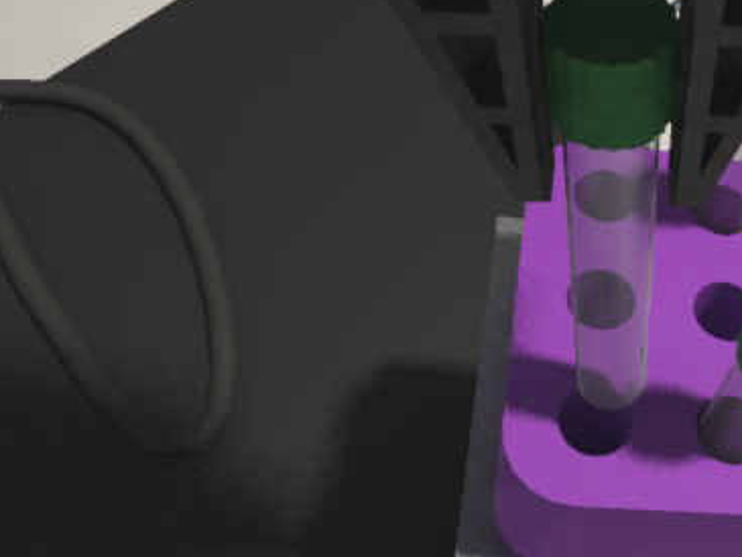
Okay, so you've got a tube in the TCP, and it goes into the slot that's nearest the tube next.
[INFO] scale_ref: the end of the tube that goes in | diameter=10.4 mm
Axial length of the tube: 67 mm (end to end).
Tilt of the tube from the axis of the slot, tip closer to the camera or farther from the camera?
closer
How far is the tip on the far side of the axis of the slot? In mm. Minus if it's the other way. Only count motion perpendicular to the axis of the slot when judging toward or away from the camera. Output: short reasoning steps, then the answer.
Tip at (611, 382), slot at (595, 420)
Gap along the axis ≈ 7.1 mm
Pushed straight in, it lands at (604, 400)
Its miss has a component of 21.5 px farther from the camera
Scale that way ≈ 5.88 px/mm
Offset = 21.5 / 5.88 = 3.7 mm
=> 3.7
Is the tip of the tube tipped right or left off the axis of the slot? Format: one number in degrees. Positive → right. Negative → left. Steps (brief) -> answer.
Tip at (611, 382)
50 mm back along its center line: (611, 150)
If it were straight, that would be at (679, 185)
The difference has a component of 76.7 px left
At about 9.32 px/mm, that's 76.7 / 9.32 = 8.2 mm
Its top leans asin(8.2 / 50) = 9° that way, so its tip points right
=> 9
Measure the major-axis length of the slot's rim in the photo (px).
76 px
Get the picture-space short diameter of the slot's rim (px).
70 px
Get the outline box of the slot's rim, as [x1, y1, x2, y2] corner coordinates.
[557, 385, 632, 456]
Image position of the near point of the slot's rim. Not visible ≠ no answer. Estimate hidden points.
(584, 454)
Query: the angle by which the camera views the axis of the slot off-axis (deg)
23°
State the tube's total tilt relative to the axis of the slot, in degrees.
10°
